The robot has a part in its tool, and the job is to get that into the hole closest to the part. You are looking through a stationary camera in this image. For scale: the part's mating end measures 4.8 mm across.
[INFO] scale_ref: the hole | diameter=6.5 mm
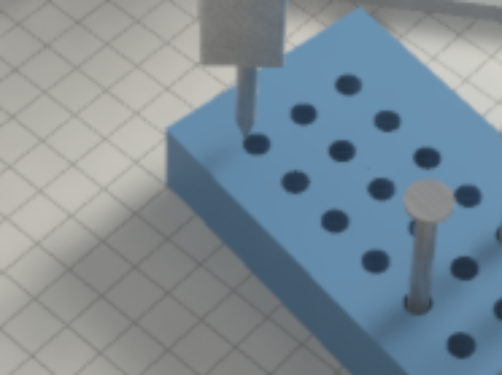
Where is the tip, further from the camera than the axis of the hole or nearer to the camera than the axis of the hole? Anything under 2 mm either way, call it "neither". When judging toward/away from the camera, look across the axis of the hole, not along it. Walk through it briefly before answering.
Tip at (244, 137), hole at (256, 144)
Gap along the axis ≈ 1.1 mm
Pushed straight in, it lands at (244, 140)
Its miss has a component of 3.9 px further from the camera
Scale that way ≈ 3.47 px/mm
Offset = 3.9 / 3.47 = 1.1 mm
Answer: neither
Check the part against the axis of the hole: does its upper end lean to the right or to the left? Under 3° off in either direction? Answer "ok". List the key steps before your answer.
Tip at (244, 137)
20 mm back along its center line: (246, 85)
If it were straight, that would be at (245, 81)
The difference has a component of 1.0 px to the right
At about 4.49 px/mm, that's 1.0 / 4.49 = 0.2 mm
Its upper end leans asin(0.2 / 20) = 1° that way, so its tip points to the left
Answer: ok
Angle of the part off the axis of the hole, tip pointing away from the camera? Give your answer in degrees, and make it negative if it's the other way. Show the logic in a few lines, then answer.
If it were straight, the part would be seen about 38° from end-on
It's seen about 35° from end-on
Its upper end leans 38 - 35 = 3° nearer to the camera, so its tip points further from the camera
Answer: 3
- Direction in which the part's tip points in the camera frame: [-0.09, 0.71, 0.70]
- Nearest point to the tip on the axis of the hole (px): (257, 141)
